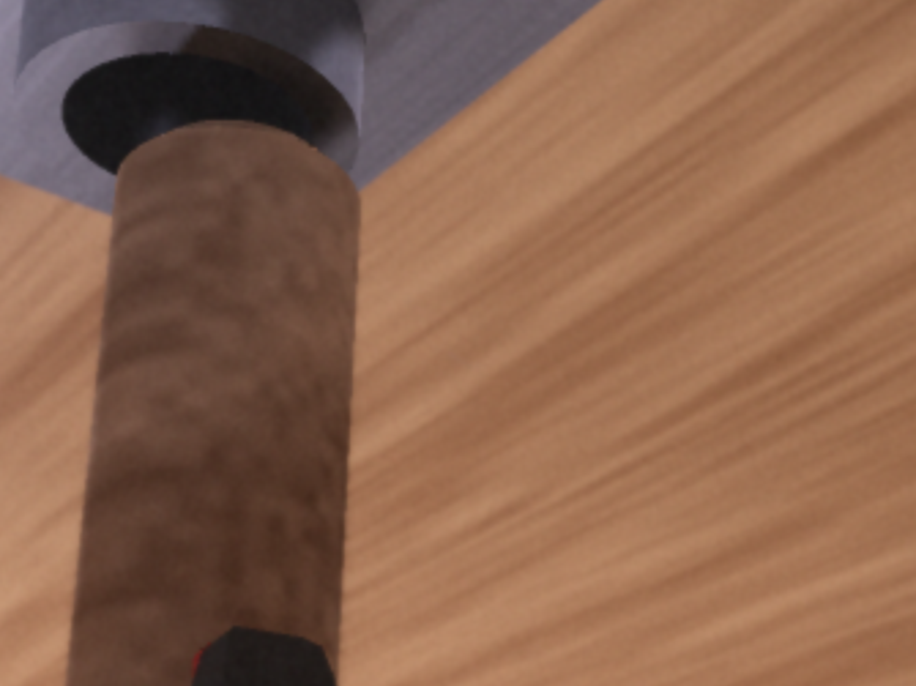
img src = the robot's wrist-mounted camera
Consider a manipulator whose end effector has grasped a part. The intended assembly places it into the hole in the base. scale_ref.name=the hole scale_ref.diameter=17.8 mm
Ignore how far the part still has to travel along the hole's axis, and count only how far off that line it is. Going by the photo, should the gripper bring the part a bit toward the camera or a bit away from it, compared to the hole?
A bit toward the camera, 1 mm.
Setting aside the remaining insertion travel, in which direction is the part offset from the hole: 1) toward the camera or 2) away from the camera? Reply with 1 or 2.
2
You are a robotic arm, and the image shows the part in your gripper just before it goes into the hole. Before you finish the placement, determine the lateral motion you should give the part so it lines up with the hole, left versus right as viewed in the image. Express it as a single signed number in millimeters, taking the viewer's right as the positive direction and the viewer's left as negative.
-4 mm
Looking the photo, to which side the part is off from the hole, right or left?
Right
